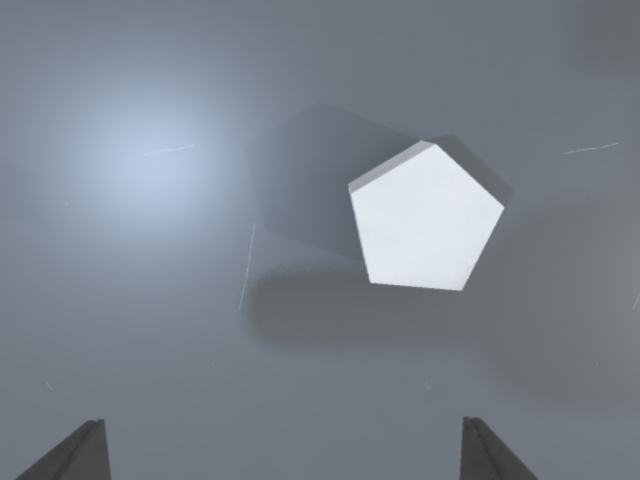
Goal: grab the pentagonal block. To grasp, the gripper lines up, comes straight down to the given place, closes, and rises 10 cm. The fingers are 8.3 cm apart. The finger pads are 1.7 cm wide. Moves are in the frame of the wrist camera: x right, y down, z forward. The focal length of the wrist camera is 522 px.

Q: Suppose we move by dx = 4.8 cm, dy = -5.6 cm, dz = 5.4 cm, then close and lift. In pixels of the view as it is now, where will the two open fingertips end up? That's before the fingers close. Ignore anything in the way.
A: [313, 222] and [559, 219]

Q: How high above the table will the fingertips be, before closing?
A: 2.2 cm

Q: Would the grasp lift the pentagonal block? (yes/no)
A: yes
